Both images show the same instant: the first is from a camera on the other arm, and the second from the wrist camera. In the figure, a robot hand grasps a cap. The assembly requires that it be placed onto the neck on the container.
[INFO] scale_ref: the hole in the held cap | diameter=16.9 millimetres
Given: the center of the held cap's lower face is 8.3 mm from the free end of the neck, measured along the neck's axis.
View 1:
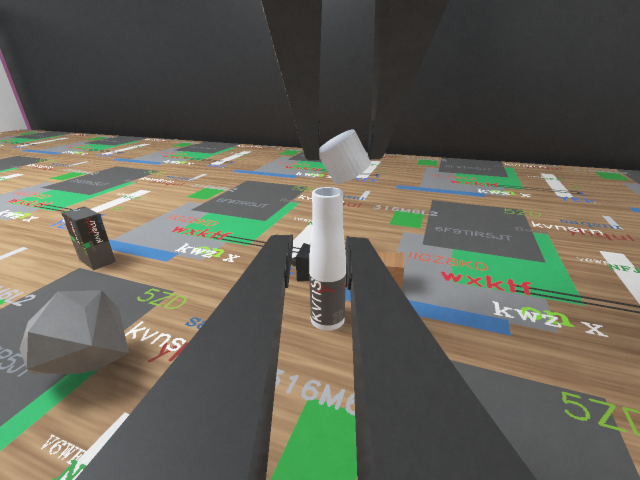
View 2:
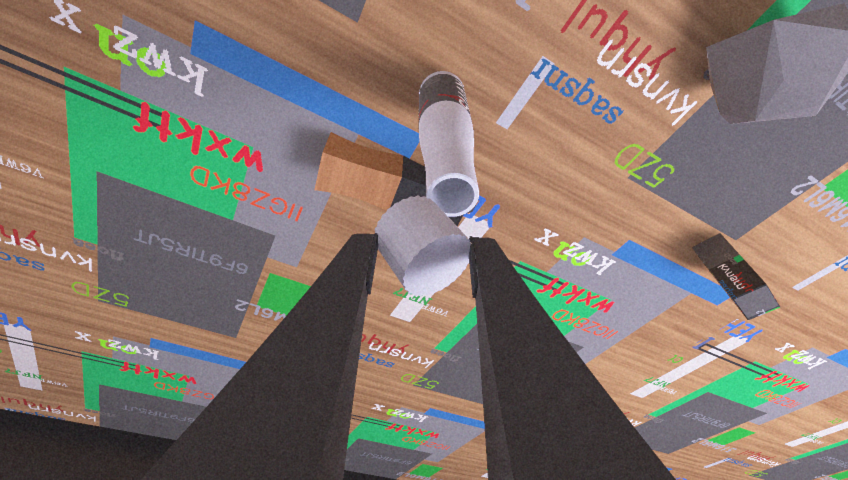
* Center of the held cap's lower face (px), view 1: (352, 171)
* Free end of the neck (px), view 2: (452, 196)
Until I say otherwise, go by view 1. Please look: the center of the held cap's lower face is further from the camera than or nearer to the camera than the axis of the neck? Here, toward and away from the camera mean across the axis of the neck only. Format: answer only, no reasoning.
Further
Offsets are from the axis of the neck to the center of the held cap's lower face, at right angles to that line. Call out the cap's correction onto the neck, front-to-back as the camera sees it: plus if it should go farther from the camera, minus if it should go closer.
-7.7 mm
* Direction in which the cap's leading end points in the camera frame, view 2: [-0.50, -0.61, 0.62]
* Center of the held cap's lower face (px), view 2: (407, 226)
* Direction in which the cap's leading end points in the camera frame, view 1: [0.50, 0.76, 0.40]
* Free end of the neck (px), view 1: (327, 191)
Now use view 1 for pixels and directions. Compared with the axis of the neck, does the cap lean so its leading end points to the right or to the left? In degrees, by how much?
Right, 29.5 degrees
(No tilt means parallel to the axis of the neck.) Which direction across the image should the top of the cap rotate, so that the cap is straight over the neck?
Right
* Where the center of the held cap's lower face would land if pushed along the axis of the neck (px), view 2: (408, 210)
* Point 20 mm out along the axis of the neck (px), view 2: (457, 239)
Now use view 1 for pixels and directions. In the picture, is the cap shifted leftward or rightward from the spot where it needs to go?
It's shifted rightward.
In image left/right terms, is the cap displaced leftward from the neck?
No
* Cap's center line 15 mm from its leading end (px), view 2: (433, 259)
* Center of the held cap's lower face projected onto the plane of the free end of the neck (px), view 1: (351, 187)
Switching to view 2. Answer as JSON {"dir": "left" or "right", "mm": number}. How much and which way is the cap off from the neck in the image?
{"dir": "left", "mm": 14.0}
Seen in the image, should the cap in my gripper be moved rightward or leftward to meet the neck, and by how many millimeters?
Rightward, 14.0 mm
